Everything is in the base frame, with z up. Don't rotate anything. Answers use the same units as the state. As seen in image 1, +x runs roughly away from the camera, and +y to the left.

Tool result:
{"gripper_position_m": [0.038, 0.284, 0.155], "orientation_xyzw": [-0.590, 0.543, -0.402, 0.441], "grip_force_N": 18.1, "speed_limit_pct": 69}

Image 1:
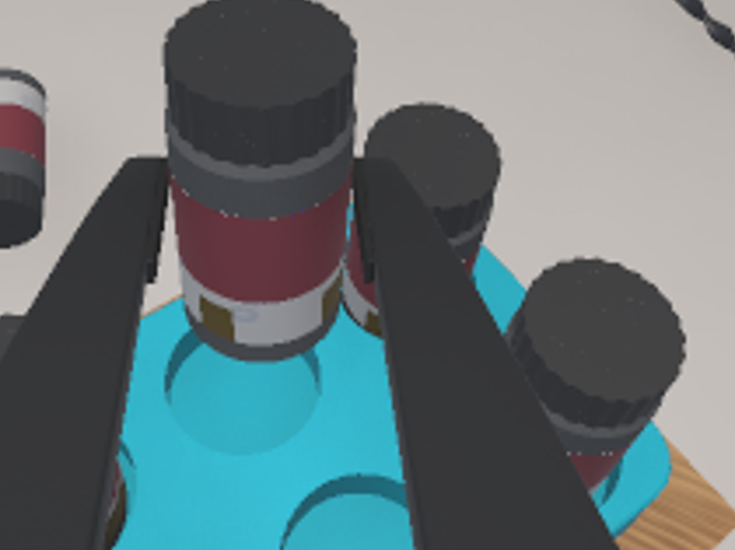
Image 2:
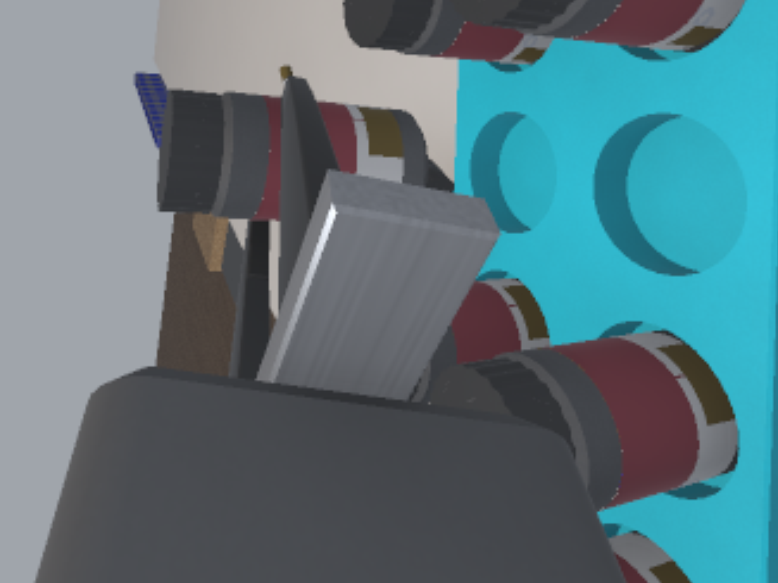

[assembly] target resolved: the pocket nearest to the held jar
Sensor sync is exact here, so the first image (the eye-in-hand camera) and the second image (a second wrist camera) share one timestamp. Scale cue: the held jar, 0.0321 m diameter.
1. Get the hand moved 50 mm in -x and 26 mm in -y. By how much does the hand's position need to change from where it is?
[-0.050, -0.026, 0.000]
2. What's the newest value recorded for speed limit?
69%
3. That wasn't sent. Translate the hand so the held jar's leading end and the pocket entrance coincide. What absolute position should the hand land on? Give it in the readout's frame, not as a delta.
[0.041, 0.289, 0.112]
